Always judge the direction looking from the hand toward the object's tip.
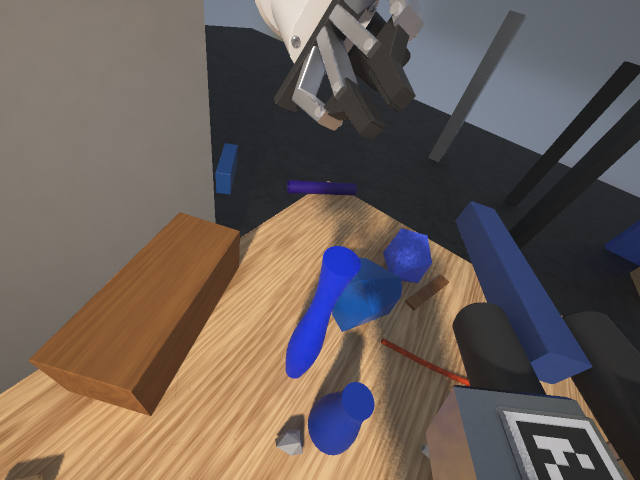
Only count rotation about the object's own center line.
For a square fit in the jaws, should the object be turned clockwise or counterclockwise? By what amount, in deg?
Counterclockwise, 18°
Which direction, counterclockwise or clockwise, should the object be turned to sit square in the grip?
Counterclockwise
